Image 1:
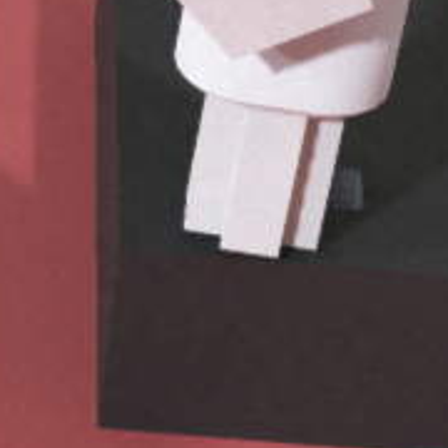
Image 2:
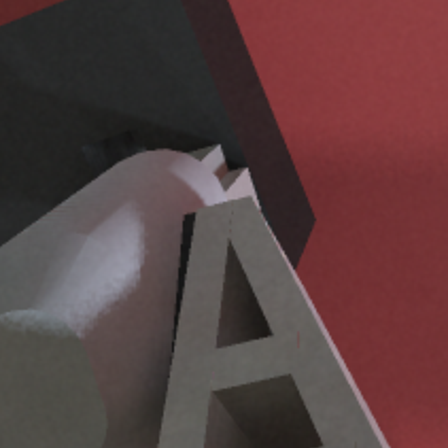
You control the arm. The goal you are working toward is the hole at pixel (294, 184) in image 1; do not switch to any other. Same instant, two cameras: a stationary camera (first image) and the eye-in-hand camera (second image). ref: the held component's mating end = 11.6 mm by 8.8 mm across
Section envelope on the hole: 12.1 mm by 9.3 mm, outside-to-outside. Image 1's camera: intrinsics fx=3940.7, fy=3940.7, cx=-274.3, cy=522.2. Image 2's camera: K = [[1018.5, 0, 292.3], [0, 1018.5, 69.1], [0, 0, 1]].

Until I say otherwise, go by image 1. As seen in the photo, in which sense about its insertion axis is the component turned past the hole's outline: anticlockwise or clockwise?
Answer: clockwise

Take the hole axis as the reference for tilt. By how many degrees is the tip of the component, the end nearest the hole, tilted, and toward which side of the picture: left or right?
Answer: 3° to the left

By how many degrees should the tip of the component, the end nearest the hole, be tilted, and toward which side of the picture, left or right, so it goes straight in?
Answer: 3° to the right

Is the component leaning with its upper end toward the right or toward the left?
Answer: Its upper end is leaning toward the right.

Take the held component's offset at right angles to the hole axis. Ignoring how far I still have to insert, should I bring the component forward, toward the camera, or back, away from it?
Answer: I should bring it back.

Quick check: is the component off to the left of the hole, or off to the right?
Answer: It's off to the left.
